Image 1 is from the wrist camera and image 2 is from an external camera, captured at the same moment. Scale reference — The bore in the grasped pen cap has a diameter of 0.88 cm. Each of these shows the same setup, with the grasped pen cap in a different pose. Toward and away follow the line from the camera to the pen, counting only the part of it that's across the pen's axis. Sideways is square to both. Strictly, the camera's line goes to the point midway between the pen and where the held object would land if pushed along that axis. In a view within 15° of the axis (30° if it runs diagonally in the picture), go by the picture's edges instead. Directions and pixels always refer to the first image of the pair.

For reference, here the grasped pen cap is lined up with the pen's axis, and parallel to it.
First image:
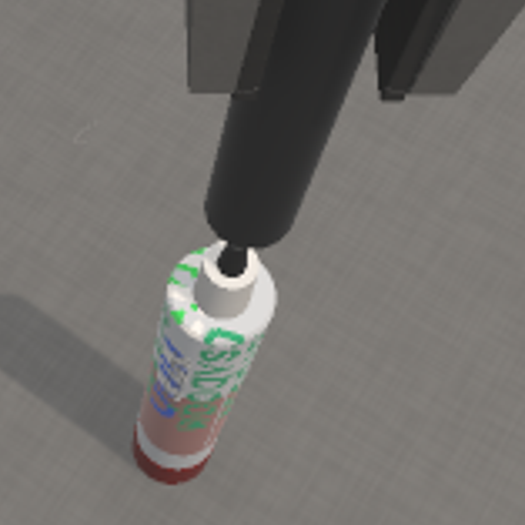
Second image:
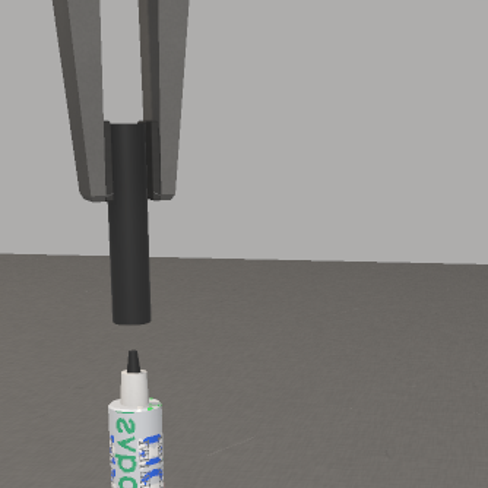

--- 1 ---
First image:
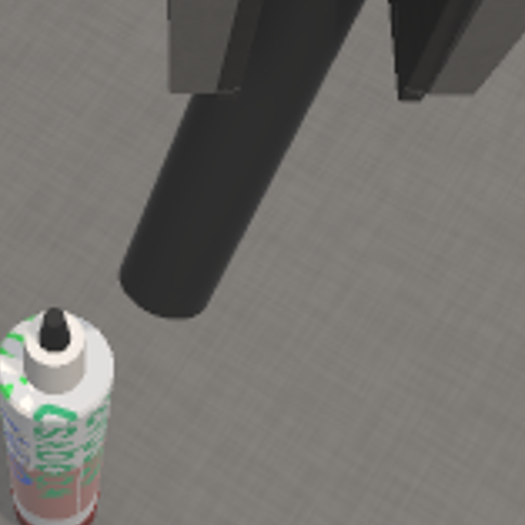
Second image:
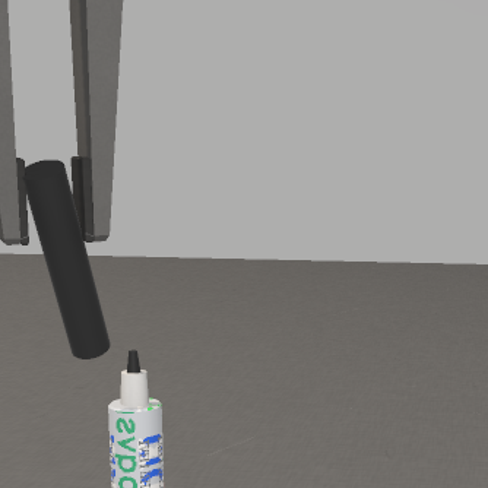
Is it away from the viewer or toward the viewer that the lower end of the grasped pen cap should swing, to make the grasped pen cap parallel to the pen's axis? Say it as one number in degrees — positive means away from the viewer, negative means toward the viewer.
22
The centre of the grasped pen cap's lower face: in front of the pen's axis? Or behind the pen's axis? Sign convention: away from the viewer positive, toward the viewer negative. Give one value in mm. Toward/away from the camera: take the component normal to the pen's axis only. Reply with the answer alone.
4.2
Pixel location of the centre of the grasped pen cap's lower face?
(163,286)
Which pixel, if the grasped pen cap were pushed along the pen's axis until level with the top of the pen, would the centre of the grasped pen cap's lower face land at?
(161,294)
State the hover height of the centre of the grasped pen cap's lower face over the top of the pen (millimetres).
2.3

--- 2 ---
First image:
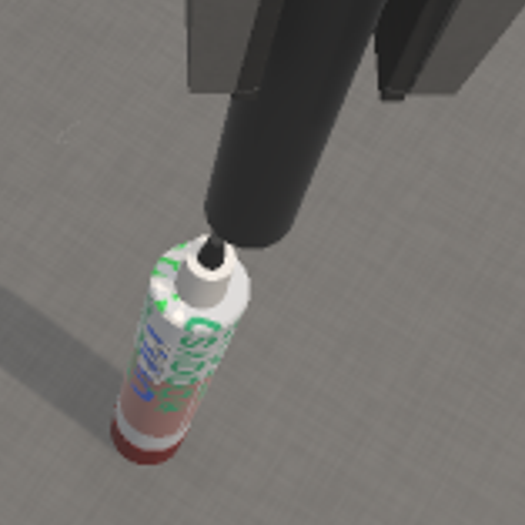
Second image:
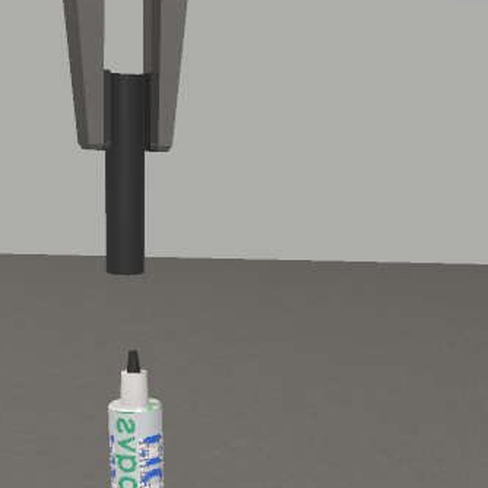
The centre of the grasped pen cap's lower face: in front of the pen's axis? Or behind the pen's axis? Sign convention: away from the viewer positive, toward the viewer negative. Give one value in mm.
-7.0
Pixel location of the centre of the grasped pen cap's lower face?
(249,209)
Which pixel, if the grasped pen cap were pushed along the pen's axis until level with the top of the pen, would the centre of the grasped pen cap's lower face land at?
(218,286)
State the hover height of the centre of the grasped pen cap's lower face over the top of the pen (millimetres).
21.4

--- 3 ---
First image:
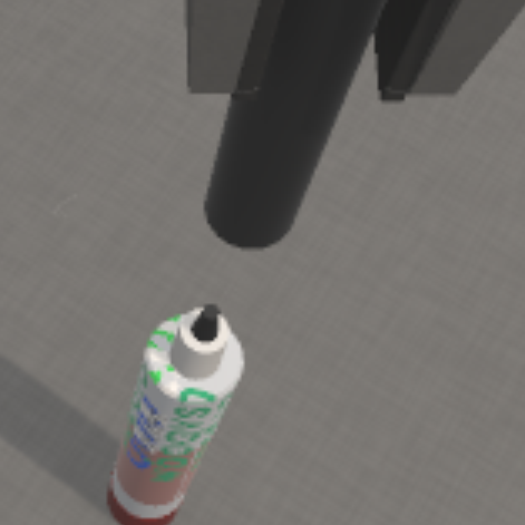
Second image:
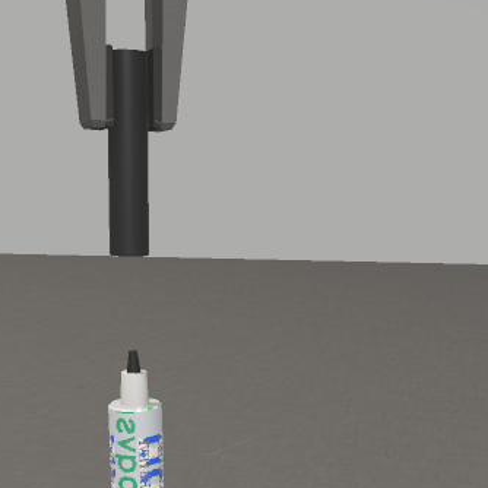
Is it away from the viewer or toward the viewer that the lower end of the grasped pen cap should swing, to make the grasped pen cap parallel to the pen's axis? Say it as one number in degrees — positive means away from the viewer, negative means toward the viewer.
-4
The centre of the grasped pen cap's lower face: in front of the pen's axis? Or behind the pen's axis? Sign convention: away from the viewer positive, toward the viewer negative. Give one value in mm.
-0.2
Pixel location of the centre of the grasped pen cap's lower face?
(249,209)
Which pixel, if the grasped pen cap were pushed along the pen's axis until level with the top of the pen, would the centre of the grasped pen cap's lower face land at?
(211,313)
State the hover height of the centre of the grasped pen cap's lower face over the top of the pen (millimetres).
27.2

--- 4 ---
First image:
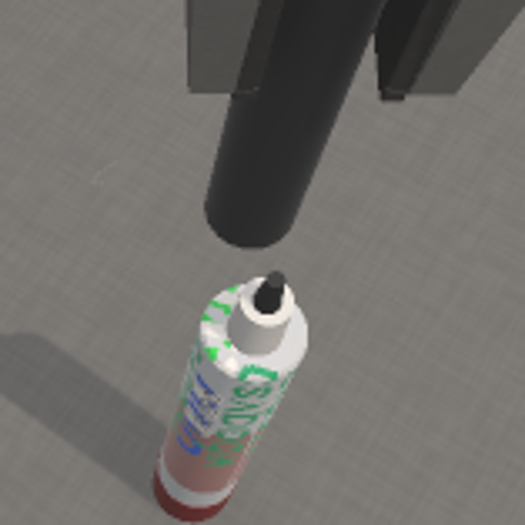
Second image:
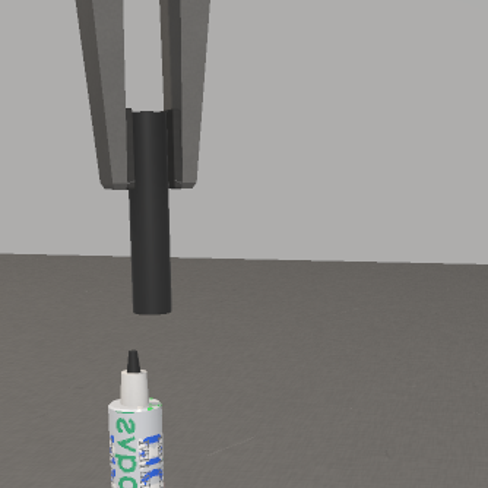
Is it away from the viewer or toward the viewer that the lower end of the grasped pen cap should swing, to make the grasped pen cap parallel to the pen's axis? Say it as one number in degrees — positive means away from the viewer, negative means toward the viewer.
-2
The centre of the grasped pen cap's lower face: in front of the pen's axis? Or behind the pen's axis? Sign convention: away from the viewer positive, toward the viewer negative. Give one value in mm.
1.3
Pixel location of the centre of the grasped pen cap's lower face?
(249,209)
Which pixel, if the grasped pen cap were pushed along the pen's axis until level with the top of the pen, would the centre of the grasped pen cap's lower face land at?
(234,255)
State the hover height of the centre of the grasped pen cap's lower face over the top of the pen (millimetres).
11.3
